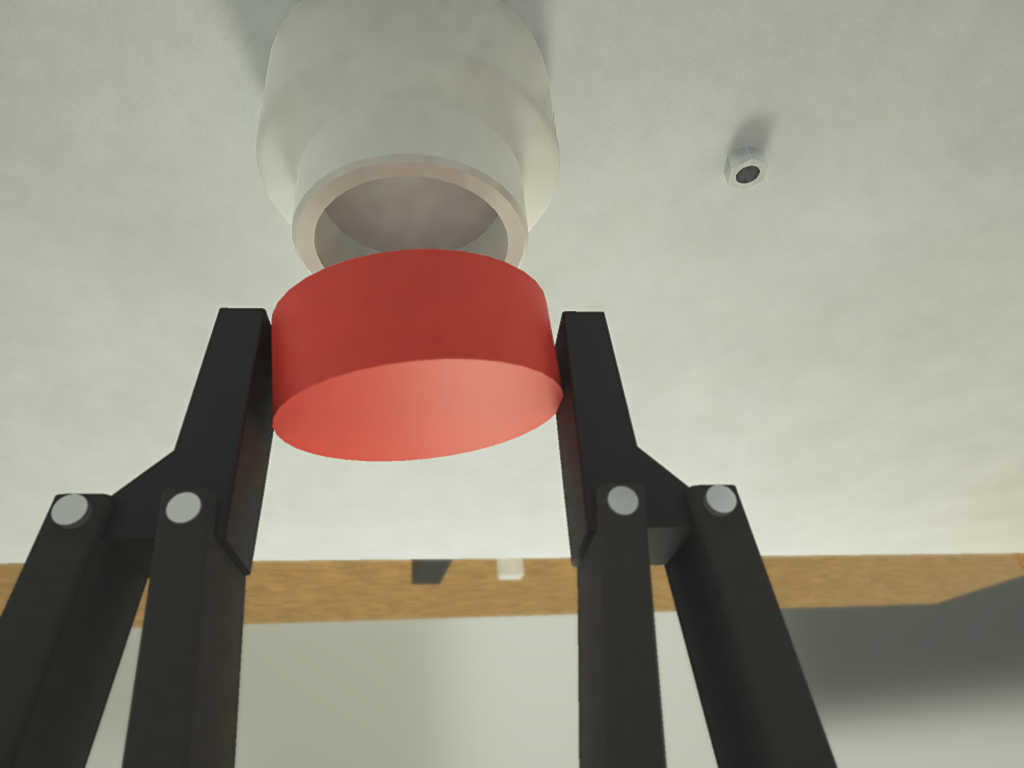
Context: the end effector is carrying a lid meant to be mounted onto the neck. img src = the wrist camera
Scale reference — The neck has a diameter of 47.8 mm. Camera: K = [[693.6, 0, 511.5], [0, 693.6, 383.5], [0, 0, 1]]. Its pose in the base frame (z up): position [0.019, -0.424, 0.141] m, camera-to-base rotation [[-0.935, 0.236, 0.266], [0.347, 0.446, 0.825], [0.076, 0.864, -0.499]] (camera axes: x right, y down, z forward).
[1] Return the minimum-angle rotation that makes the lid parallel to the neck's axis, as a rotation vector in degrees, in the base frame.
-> [9, 1, 0]
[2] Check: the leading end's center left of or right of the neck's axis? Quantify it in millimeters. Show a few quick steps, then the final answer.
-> Leading end at [413, 323], neck at [413, 248]
Gap along the axis ≈ 18.8 mm
Pushed straight on, it lands at [413, 248]
Its miss has a component of 0.0 px left
Scale that way ≈ 4.93 px/mm
Offset = 0.0 / 4.93 = 0.0 mm
Final answer: 0.0 mm
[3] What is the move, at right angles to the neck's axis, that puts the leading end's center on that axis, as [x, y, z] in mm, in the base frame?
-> [0.0, 0.0, 0.0]
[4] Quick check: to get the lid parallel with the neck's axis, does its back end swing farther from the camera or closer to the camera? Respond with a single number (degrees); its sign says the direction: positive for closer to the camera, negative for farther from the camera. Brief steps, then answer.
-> If it were straight, the lid would be seen about 55° from end-on
It's seen about 63° from end-on
Its back end leans 63 - 55 = 8° farther from the camera, so its leading end points closer to the camera
Final answer: 8
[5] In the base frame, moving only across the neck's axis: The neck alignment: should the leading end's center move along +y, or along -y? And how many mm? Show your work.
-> Move right ≈ 0.0 mm, along [-0.89, 0.46, 0.00]
Move farther from the camera ≈ 0.0 mm, along [0.46, 0.89, 0.00]
y: 0.0 × 0.46 + 0.0 × 0.89 = 0.0 mm
Final answer: 0.0 mm
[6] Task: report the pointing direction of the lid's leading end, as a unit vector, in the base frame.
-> [0.01, -0.16, -0.99]
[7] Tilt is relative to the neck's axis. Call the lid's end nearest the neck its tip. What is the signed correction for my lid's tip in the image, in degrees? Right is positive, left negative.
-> 5°
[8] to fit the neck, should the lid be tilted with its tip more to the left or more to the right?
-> right
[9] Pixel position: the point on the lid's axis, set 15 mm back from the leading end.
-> [420, 396]
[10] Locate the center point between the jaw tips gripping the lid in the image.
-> [418, 339]
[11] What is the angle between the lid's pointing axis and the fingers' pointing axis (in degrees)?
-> 12°
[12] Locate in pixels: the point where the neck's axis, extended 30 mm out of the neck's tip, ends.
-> [413, 373]
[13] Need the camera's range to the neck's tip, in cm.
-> 14.6 cm
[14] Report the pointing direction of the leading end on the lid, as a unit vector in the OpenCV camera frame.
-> [-0.14, -0.92, 0.37]
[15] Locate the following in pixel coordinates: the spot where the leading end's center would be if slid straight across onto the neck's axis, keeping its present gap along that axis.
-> [413, 323]
